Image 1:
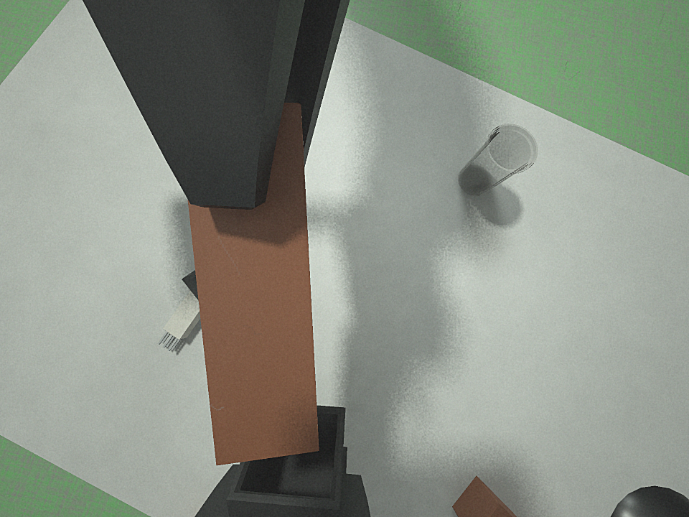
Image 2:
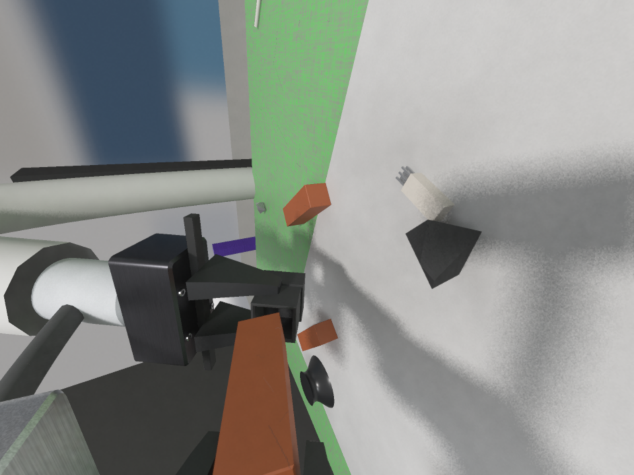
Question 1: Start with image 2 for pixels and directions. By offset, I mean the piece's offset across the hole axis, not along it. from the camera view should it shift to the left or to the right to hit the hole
to the right
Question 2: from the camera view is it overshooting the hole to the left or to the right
to the left
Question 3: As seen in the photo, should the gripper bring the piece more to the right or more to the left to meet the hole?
It should bring it more to the right.
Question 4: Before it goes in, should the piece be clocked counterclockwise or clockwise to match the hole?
clockwise
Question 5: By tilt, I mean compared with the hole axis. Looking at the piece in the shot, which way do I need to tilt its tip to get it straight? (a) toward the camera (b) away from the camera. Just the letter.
a
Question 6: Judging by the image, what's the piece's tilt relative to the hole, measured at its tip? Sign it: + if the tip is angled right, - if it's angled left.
-12°
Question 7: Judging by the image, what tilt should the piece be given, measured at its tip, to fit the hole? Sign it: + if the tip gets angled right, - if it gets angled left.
12°
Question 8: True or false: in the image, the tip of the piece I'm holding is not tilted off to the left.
False
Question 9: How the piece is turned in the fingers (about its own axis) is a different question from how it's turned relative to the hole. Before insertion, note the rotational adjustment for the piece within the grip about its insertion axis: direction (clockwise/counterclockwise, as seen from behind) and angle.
Clockwise, 11°
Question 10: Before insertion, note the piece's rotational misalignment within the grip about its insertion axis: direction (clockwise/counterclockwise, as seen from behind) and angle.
Counterclockwise, 11°
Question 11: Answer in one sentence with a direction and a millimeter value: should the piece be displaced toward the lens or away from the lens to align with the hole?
It should be displaced 3 mm away from the lens.
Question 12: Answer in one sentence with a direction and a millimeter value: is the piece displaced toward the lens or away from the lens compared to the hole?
It is displaced 3 mm toward the lens.
